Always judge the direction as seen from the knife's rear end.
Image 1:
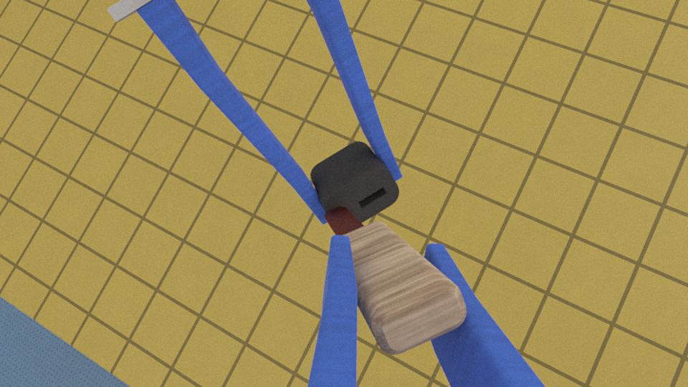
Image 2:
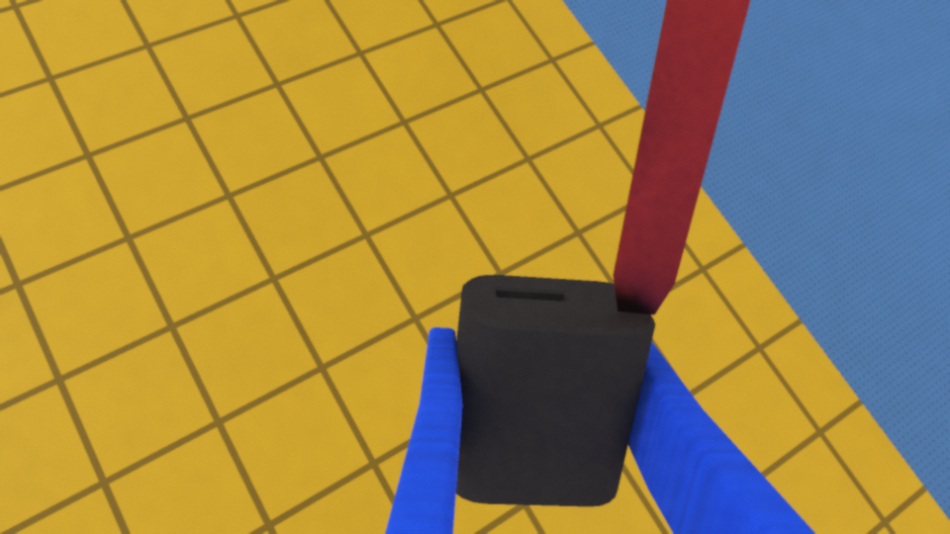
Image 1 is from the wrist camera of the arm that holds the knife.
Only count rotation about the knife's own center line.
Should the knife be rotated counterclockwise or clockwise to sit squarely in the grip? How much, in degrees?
27.8° clockwise
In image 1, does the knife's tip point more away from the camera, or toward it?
away
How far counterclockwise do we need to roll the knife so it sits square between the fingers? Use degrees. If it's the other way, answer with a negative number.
-27.8
